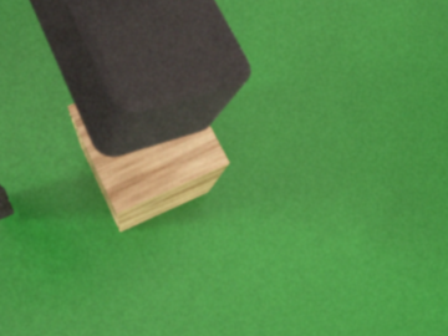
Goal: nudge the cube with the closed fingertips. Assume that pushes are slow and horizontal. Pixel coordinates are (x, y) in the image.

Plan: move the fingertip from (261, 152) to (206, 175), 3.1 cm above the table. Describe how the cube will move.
It slides, and turns clockwise by about 10° (seen from above).
